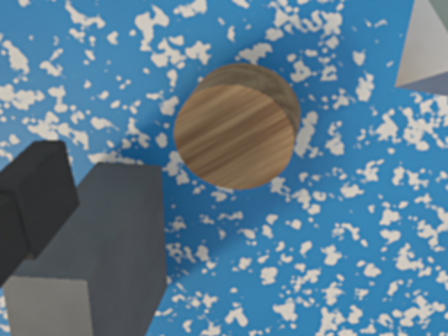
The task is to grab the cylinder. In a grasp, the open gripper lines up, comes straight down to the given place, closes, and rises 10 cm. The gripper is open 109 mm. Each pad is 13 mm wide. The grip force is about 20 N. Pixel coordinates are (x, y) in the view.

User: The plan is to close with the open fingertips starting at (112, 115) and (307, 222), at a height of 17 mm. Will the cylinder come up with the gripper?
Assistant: No
